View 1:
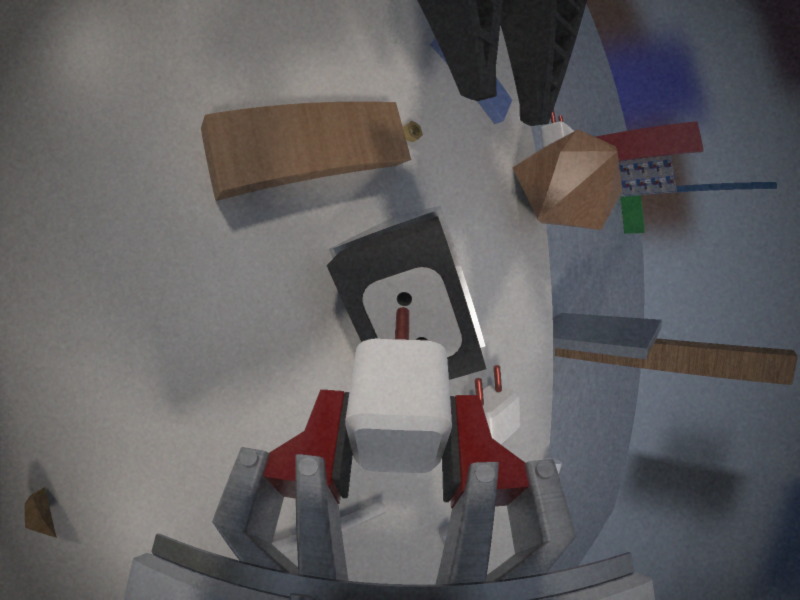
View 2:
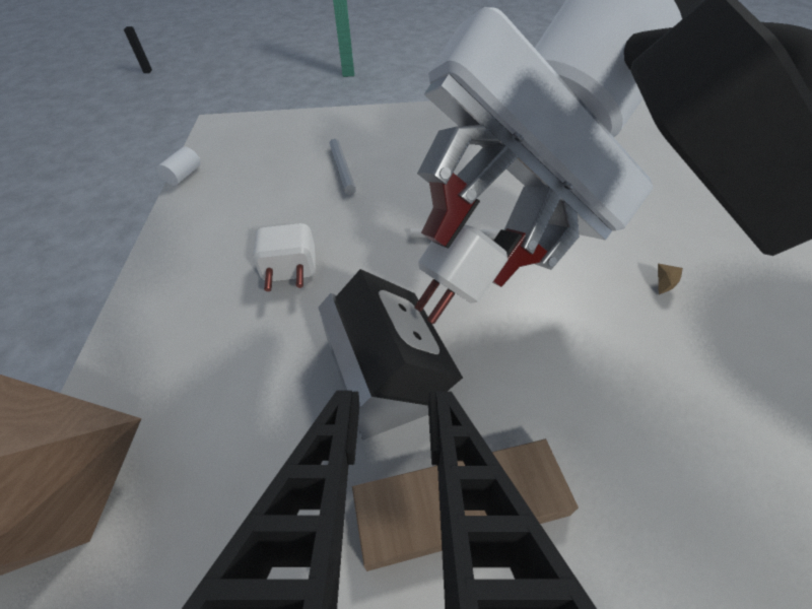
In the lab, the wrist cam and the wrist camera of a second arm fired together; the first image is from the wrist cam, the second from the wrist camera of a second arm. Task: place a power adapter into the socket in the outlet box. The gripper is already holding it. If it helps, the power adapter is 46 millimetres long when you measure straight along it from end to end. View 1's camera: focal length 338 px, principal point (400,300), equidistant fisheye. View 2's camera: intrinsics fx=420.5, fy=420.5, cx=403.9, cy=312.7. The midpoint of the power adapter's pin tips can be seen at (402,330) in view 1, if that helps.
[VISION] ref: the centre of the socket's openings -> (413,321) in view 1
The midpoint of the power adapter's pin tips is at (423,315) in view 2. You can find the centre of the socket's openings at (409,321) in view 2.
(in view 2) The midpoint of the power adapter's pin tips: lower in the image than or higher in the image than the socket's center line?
Lower

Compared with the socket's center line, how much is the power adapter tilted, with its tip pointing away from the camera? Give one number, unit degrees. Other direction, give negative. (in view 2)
-16

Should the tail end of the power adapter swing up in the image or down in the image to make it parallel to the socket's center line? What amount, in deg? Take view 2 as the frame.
Down, 11 degrees

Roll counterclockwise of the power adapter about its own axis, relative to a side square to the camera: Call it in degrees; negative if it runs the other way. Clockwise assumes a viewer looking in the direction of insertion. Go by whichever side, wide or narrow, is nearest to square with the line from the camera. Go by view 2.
27

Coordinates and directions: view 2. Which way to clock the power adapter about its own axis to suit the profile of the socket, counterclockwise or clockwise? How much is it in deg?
Counterclockwise, 23 degrees

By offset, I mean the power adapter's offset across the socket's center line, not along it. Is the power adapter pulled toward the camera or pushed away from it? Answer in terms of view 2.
pushed
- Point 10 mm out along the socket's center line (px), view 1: (412,334)
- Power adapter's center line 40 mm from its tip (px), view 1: (398,434)
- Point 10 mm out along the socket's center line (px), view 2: (423,307)
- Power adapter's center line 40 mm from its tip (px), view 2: (470,246)
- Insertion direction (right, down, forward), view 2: [-0.65, 0.66, 0.37]
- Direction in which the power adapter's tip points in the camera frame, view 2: [-0.56, 0.83, 0.10]
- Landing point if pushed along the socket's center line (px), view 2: (415,324)
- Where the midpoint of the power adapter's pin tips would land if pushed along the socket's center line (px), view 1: (403,323)
